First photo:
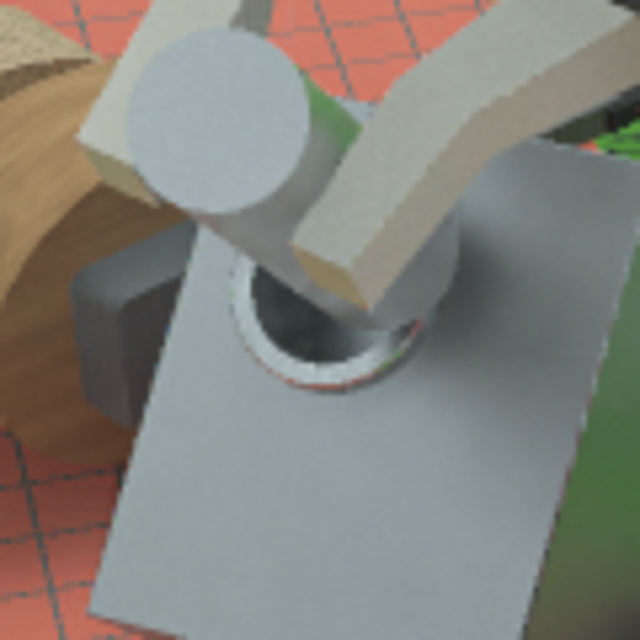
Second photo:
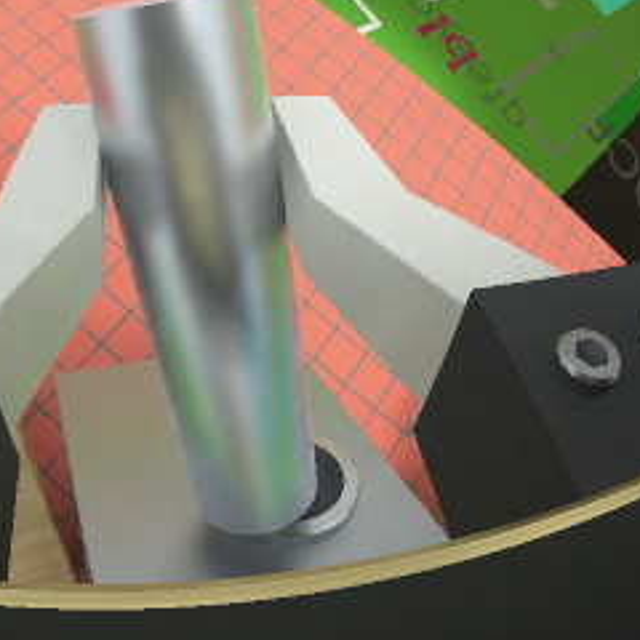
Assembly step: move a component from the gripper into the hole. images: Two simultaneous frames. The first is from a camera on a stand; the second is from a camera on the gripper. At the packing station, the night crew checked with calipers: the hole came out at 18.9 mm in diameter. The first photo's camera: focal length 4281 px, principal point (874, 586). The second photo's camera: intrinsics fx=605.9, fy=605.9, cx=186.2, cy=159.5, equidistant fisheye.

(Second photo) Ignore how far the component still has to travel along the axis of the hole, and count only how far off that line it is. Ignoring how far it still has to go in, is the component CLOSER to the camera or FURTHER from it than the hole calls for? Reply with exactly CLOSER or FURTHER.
CLOSER
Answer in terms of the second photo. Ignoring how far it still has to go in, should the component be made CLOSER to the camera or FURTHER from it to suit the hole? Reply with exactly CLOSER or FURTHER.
FURTHER
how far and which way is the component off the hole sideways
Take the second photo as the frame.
4.3 mm left
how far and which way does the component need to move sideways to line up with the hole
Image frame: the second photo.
4.3 mm right
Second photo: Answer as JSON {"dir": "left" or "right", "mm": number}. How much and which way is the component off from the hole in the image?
{"dir": "left", "mm": 4.3}
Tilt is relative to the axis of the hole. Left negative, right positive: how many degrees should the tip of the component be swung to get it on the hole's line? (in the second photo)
-9°
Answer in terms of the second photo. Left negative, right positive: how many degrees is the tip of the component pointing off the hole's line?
9°
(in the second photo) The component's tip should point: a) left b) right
a
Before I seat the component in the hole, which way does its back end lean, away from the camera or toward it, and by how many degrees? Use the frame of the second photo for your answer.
Toward the camera, by 3 degrees.
